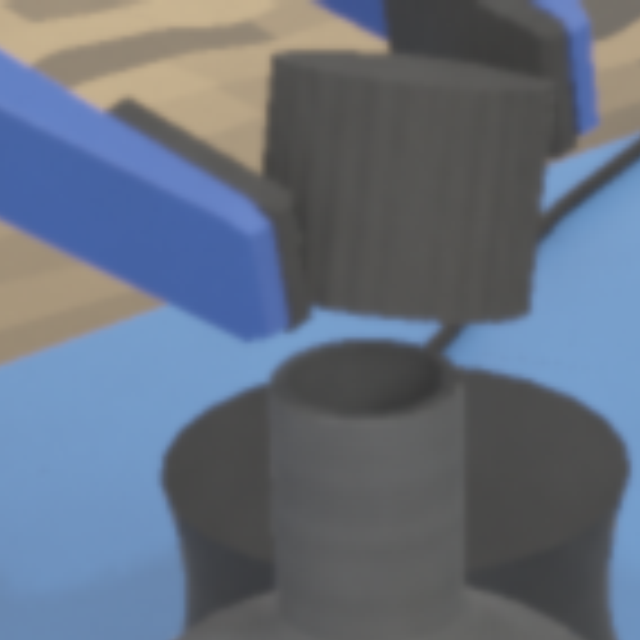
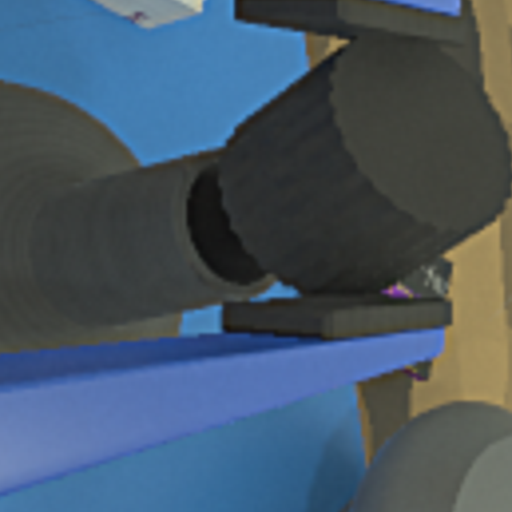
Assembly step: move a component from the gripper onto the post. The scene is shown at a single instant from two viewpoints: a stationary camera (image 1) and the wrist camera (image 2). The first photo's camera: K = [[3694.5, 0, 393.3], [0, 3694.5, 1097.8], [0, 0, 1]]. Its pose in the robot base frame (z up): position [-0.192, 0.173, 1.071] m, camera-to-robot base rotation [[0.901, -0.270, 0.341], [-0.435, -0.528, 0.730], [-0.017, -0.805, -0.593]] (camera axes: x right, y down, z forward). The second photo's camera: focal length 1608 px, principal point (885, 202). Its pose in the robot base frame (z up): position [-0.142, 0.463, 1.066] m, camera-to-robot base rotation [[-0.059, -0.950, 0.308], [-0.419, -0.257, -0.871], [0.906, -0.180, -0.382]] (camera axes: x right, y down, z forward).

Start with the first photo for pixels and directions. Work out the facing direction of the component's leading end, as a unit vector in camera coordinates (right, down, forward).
[-0.10, 0.93, 0.36]

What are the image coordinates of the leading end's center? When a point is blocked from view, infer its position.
(390, 297)

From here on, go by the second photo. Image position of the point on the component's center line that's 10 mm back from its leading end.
(394, 151)

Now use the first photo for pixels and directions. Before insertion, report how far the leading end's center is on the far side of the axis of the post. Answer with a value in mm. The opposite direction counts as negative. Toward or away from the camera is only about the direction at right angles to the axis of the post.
-1.7

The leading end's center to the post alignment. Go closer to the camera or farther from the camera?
farther

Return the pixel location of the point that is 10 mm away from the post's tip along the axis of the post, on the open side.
(362, 230)

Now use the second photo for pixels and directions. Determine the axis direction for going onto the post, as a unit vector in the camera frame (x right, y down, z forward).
[-0.91, 0.18, 0.38]

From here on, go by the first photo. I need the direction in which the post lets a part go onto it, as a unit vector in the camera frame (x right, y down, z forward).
[0.02, 0.81, 0.59]

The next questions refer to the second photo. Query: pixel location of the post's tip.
(236, 222)

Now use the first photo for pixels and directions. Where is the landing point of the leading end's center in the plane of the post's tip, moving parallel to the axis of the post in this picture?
(392, 388)

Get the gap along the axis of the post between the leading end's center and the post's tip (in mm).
6.2

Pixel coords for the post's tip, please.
(365, 377)

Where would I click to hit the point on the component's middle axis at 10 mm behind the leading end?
(407, 134)

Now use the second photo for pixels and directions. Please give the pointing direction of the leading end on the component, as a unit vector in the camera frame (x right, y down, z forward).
[-0.78, 0.43, 0.46]

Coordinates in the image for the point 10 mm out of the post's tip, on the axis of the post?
(332, 200)

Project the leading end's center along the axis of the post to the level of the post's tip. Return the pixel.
(258, 219)

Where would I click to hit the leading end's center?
(316, 206)

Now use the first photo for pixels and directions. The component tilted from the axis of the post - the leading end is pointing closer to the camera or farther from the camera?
closer

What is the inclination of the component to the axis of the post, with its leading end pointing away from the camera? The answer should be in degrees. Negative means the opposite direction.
-15

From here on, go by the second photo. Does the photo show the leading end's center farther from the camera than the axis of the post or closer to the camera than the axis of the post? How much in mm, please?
2.4 mm farther

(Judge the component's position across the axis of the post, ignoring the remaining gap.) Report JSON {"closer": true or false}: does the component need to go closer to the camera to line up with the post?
{"closer": true}

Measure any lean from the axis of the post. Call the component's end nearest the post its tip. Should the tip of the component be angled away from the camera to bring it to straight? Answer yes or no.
no

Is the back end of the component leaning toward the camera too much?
Yes
